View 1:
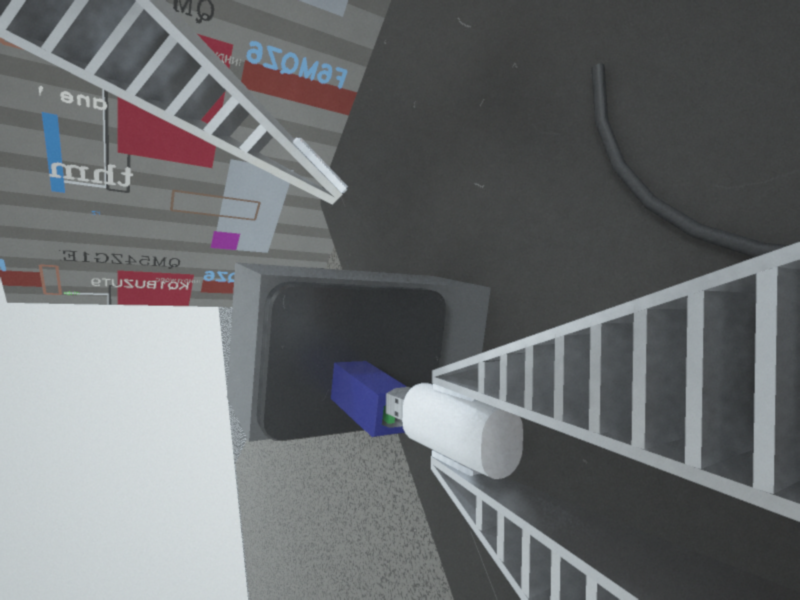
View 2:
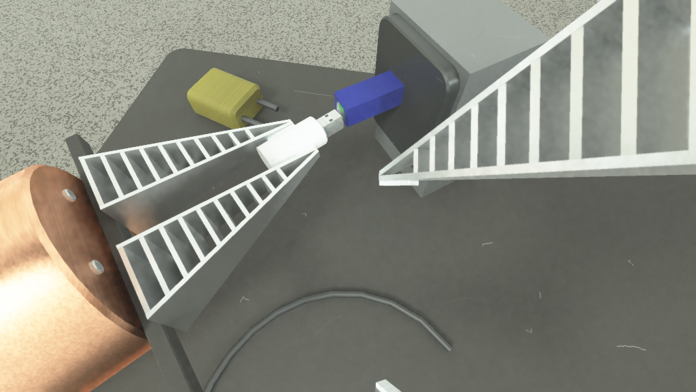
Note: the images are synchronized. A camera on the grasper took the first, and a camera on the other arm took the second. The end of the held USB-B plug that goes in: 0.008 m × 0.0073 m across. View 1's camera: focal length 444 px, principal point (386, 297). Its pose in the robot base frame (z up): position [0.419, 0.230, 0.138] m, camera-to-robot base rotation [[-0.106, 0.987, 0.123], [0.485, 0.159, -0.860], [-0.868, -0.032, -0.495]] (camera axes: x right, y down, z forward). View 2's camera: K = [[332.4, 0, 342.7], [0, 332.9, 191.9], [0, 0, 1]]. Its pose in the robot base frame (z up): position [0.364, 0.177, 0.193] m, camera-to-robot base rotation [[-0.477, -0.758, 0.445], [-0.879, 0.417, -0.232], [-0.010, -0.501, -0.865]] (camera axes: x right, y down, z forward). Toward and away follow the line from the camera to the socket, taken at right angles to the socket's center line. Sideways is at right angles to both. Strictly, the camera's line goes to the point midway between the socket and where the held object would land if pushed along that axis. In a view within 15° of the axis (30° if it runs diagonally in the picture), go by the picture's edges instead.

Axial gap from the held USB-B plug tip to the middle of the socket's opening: 4.0 mm
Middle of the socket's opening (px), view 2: (340, 110)
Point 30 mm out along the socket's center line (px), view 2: (285, 132)
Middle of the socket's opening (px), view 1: (393, 414)
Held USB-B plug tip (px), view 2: (338, 117)
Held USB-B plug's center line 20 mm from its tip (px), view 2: (304, 137)
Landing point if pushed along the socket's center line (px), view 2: (345, 114)
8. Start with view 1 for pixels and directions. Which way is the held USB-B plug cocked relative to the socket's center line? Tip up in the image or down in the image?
Down
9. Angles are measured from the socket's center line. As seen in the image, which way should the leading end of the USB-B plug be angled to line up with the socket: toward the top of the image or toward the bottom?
top
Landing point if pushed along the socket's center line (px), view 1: (390, 396)
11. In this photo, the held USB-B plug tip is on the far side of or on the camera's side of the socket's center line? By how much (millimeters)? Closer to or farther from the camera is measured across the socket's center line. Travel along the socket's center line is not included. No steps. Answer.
4.8 mm to the camera's side
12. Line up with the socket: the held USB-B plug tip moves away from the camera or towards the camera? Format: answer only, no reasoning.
Away
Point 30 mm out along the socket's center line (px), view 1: (455, 461)
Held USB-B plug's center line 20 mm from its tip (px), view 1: (439, 418)
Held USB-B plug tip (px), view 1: (396, 401)
